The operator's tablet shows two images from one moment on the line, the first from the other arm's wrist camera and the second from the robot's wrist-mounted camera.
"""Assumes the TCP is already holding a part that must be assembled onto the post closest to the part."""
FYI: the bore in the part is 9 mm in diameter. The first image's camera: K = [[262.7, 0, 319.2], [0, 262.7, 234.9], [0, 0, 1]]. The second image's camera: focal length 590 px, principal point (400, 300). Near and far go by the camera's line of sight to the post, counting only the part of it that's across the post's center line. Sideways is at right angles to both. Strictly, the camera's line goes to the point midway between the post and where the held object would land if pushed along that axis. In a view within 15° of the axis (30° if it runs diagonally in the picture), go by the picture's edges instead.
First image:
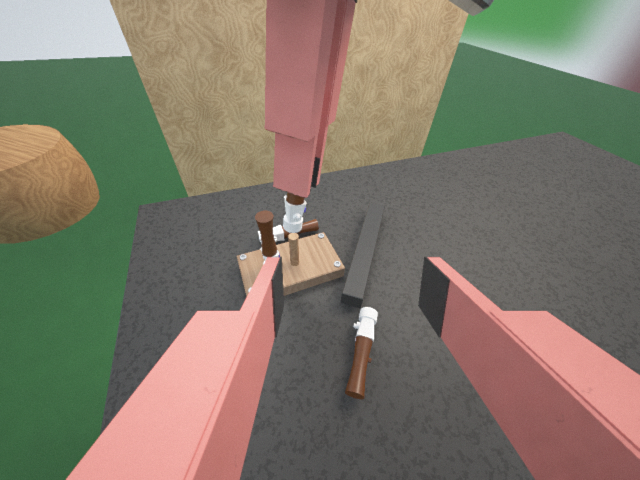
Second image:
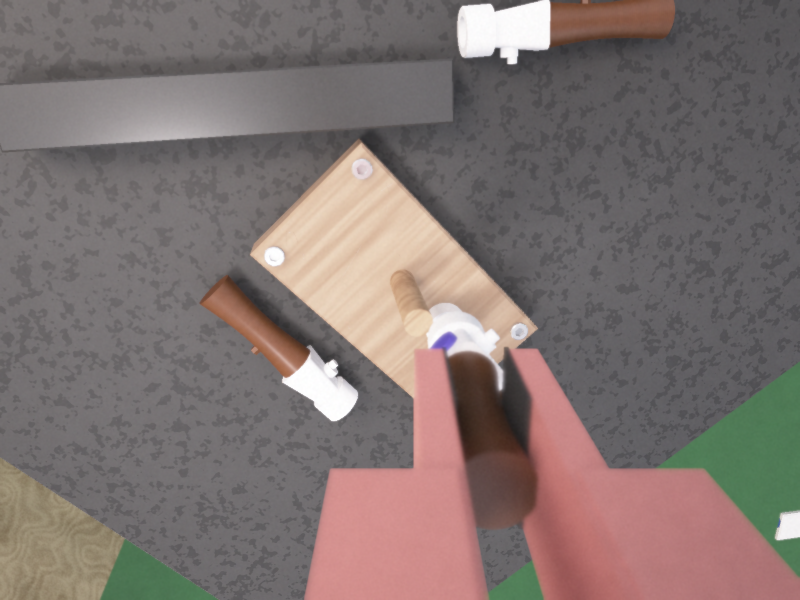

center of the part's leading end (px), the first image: (292, 227)
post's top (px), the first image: (293, 236)
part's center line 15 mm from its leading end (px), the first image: (294, 211)
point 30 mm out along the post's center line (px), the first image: (291, 208)
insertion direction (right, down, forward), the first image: [-0.03, 0.70, 0.71]
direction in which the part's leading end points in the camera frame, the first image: [-0.15, 0.76, 0.64]
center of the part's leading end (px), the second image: (456, 338)
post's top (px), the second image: (418, 323)
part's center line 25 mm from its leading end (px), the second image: (466, 380)
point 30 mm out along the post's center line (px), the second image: (439, 374)
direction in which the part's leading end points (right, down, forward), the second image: [0.00, -0.29, 0.96]
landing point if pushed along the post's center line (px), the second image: (442, 311)
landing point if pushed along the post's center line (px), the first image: (293, 242)
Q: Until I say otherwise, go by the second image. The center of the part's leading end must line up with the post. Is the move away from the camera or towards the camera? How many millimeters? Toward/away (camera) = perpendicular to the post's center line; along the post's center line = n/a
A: away, 0.2 mm
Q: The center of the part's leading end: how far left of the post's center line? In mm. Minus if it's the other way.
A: -7.3
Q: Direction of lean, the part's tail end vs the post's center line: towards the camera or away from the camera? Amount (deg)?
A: towards, 7 degrees
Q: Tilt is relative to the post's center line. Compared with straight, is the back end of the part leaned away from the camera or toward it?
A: Toward the camera
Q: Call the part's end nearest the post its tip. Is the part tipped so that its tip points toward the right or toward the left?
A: Its tip points toward the right.
